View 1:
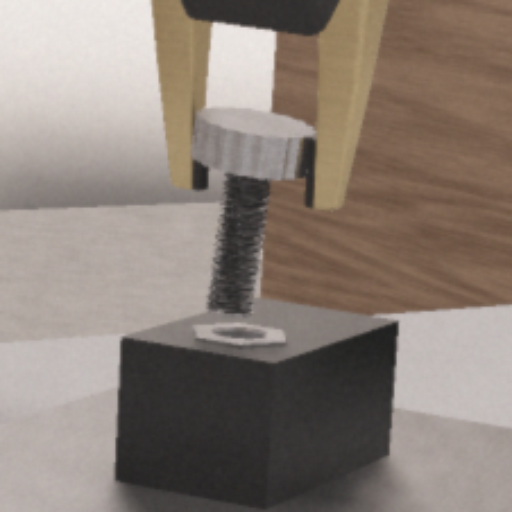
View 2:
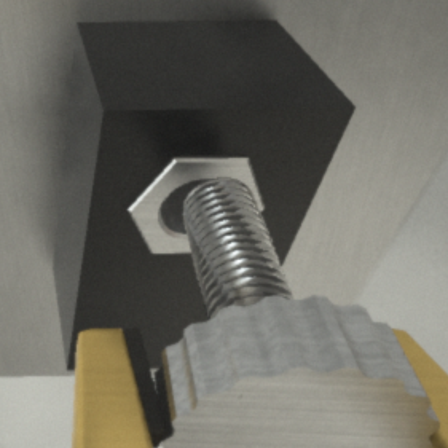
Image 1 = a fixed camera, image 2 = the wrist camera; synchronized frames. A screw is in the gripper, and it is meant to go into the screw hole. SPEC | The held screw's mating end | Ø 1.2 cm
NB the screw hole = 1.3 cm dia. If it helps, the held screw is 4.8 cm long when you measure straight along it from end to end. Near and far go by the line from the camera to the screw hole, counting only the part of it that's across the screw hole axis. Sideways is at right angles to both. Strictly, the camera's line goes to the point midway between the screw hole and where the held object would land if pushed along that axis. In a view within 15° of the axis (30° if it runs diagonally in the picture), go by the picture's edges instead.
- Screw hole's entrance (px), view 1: (240, 332)
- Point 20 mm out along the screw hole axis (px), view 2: (229, 286)
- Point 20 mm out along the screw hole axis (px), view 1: (244, 253)
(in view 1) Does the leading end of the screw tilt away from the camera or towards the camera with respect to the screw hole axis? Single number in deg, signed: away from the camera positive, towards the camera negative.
5.1
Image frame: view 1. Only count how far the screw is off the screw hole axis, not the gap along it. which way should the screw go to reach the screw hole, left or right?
right
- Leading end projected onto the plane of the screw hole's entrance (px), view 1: (227, 336)
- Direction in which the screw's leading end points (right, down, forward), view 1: [-0.18, 0.92, 0.34]
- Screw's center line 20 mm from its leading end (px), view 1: (240, 232)
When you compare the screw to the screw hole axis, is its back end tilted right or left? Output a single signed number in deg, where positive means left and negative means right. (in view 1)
-4.9
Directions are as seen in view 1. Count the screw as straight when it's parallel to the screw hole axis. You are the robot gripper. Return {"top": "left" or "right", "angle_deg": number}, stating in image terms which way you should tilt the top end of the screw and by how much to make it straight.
{"top": "left", "angle_deg": 4.9}
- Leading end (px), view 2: (217, 204)
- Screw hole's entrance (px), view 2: (197, 210)
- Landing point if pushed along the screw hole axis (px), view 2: (207, 183)
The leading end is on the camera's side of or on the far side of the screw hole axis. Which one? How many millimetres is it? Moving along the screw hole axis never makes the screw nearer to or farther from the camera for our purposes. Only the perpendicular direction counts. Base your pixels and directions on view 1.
5.3 mm to the camera's side
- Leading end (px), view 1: (228, 311)
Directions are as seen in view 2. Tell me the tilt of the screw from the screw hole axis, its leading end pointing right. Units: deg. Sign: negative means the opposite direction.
4.6
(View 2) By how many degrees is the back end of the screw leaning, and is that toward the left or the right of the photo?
4.6°, toward the left.
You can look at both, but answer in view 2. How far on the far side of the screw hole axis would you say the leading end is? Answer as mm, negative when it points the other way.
-5.1
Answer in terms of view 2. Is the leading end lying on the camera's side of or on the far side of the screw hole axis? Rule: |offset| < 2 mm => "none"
Camera's side
